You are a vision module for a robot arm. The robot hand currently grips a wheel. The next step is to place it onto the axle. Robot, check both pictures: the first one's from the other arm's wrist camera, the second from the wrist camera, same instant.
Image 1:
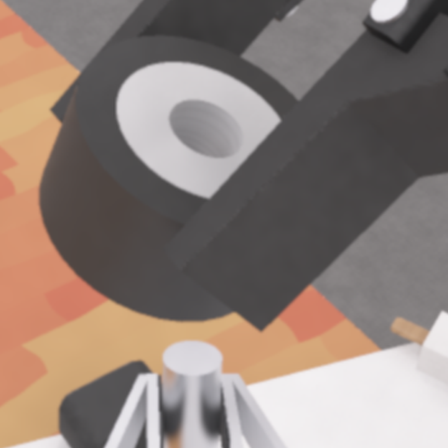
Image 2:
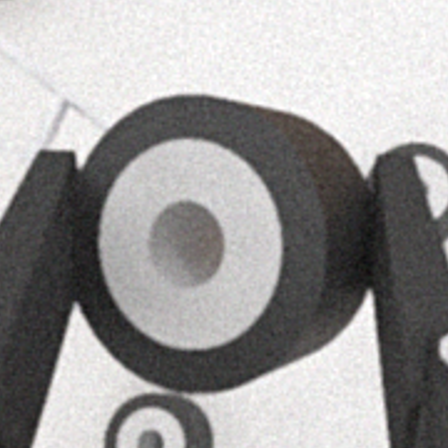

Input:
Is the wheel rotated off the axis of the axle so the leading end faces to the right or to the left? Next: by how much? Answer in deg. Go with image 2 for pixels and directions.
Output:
27.3° right

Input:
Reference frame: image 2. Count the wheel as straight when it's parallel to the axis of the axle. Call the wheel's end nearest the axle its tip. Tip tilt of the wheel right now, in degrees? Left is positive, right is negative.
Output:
-27.3°

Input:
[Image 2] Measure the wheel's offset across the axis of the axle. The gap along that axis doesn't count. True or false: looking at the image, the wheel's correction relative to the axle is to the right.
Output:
False

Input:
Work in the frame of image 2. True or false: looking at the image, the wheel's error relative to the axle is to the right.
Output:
True

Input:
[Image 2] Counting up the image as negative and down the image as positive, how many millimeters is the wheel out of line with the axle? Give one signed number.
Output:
-4.7 mm

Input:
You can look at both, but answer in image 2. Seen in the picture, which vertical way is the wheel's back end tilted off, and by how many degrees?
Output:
Down, 8.6°

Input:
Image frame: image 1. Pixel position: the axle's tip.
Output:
[192, 357]

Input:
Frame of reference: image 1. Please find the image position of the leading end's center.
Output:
[158, 218]

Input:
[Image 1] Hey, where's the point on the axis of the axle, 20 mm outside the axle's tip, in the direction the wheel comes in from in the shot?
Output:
[195, 242]

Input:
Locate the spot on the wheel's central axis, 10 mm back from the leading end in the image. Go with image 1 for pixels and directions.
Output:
[181, 174]

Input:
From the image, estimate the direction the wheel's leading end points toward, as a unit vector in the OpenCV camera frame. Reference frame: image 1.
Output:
[-0.33, 0.69, 0.65]

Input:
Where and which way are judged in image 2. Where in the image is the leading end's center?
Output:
[257, 237]

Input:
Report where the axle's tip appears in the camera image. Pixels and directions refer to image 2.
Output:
[237, 281]

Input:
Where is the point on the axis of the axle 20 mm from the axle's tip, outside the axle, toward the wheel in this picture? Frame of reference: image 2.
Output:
[238, 272]

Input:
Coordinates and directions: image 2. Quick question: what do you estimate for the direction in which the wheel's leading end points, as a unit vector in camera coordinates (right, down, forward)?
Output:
[0.42, -0.03, 0.91]

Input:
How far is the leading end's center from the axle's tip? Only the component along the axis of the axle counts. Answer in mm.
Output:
23.5 mm

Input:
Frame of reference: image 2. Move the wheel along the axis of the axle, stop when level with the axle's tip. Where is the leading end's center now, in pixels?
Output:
[254, 252]

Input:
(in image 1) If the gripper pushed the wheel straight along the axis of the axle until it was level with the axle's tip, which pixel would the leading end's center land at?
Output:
[157, 355]

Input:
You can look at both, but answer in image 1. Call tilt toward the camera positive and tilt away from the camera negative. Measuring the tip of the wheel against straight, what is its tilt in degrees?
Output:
-21.8°

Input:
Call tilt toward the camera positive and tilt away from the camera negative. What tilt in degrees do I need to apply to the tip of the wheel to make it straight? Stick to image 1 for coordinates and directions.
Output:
+21.8°
